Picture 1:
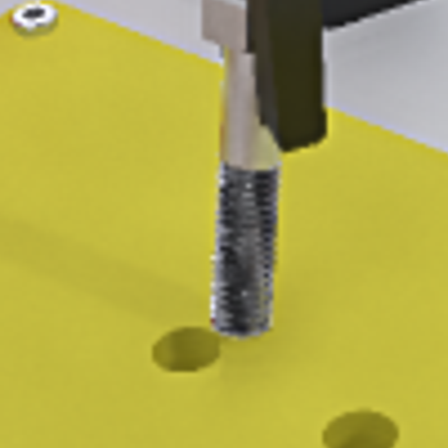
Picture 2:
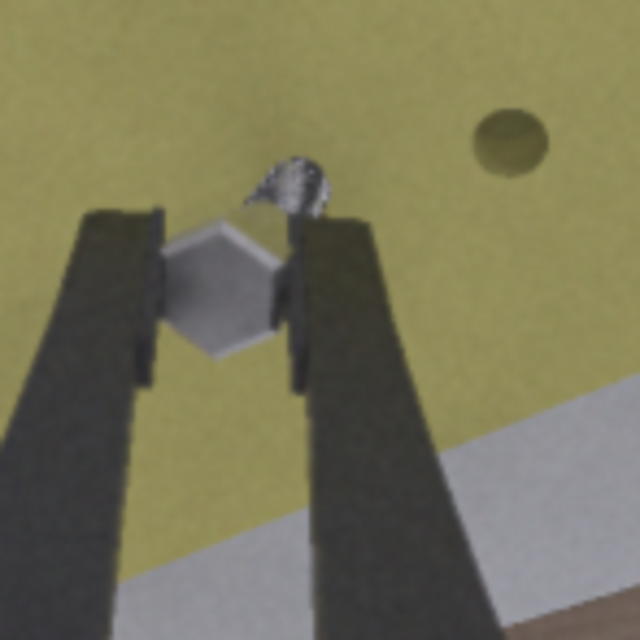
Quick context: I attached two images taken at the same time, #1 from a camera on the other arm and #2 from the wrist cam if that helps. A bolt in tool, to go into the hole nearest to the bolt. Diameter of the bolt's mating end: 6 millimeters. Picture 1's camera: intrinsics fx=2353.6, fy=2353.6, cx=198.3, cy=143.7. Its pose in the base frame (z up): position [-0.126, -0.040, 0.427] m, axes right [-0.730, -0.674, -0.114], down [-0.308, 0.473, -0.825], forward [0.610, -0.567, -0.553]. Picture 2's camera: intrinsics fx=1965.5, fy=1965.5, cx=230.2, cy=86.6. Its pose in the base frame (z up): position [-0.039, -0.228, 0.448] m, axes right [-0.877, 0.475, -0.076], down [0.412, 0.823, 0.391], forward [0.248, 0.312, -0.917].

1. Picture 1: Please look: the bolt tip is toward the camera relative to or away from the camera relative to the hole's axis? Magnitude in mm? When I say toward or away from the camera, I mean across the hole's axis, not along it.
away, 1.3 mm

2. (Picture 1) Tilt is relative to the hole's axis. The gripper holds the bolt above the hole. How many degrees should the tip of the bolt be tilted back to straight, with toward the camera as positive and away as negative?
-10.7°
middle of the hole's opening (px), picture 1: (187, 349)
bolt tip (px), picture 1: (240, 326)
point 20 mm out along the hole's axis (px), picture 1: (161, 177)
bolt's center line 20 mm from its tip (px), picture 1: (251, 132)
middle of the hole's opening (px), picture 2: (298, 236)
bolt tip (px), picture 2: (299, 187)
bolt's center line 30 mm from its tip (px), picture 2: (230, 277)
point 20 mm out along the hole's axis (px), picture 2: (287, 348)
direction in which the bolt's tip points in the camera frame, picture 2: [0.21, -0.18, 0.96]
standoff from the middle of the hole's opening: 0.8 mm
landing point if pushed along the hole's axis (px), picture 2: (299, 183)
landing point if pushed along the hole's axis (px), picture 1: (241, 333)

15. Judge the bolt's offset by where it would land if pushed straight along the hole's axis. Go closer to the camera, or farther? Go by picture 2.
Farther.

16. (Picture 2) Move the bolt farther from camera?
Yes
